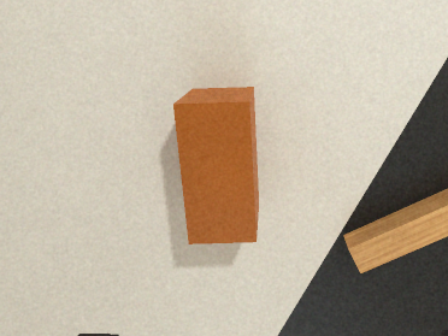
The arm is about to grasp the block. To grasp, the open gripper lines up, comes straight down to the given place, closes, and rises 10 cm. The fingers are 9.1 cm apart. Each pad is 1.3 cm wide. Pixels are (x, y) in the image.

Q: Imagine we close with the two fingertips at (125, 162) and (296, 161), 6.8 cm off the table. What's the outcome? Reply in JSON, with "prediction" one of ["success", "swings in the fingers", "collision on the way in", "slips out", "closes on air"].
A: {"prediction": "closes on air"}
